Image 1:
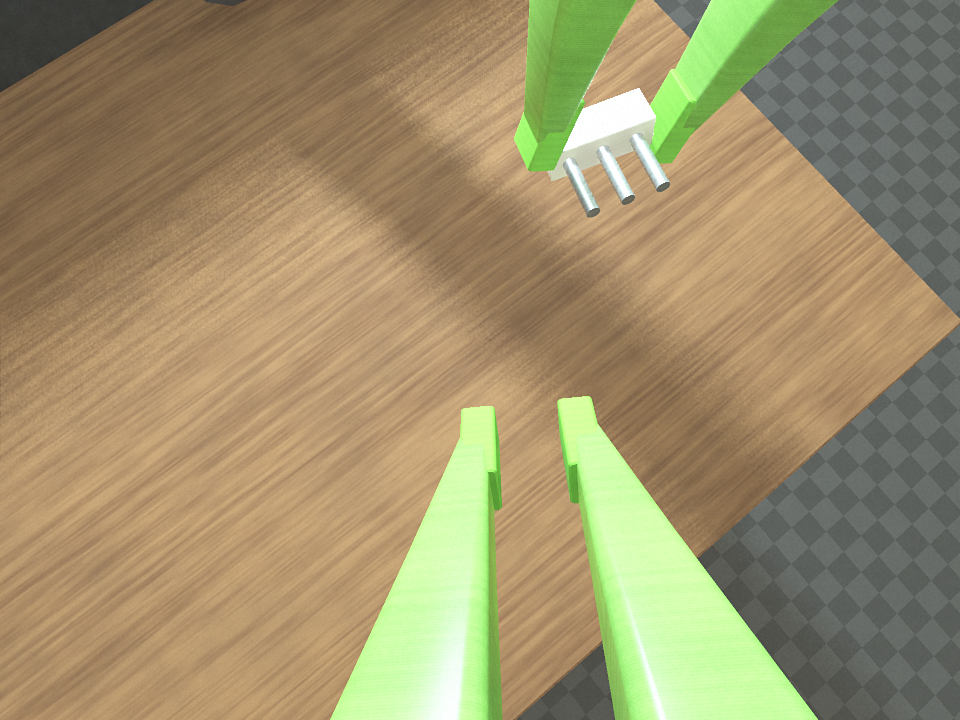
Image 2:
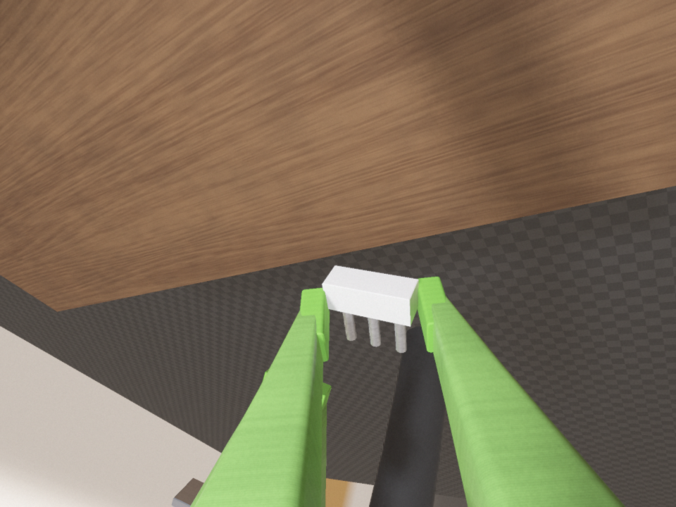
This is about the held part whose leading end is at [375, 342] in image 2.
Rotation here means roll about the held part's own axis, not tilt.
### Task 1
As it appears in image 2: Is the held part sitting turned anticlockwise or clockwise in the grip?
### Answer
Clockwise
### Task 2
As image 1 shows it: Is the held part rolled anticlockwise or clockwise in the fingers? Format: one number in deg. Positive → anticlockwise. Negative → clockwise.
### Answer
24.0
